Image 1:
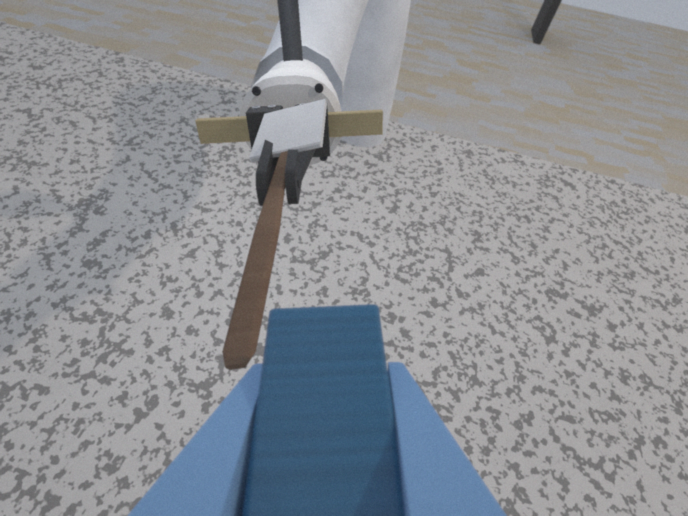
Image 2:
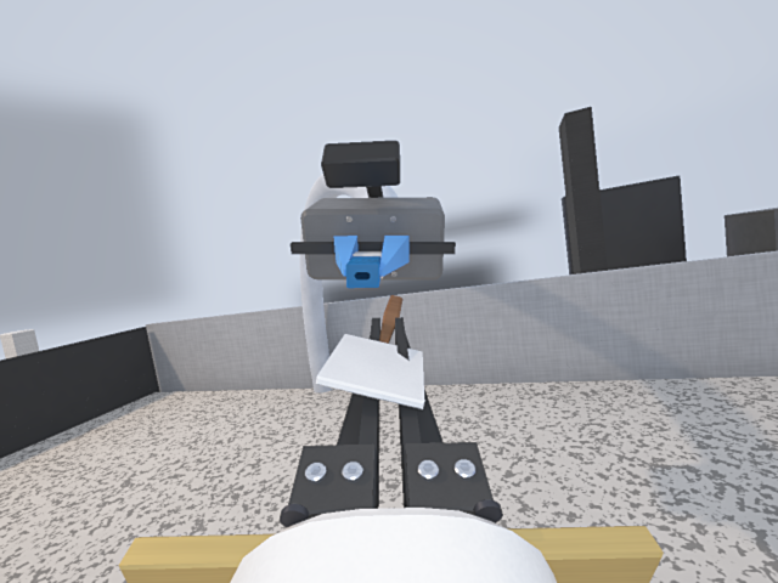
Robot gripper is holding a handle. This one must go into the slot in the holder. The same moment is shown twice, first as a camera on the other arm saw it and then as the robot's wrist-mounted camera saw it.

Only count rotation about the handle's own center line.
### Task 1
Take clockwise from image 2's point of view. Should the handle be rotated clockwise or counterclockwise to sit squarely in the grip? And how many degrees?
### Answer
counterclockwise, 13°
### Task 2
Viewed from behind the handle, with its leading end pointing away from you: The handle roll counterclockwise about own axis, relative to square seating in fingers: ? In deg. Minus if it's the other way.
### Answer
-13
